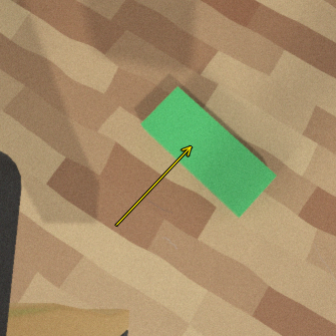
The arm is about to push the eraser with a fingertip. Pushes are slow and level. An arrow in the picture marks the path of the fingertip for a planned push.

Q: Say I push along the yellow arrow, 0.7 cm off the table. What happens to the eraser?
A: It slides, and turns clockwise by about 30° (seen from above).
